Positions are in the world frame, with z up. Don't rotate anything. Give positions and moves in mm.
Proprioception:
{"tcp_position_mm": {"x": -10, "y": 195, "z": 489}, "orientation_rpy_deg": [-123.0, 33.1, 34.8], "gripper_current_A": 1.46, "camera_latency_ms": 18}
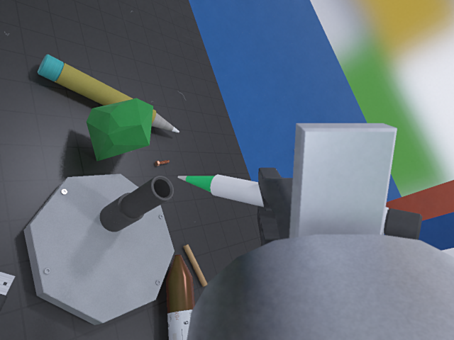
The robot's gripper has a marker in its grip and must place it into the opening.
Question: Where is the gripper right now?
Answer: {"x": -10, "y": 195, "z": 489}
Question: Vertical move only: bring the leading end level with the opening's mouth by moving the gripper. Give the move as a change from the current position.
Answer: {"x": 0, "y": 0, "z": -20}
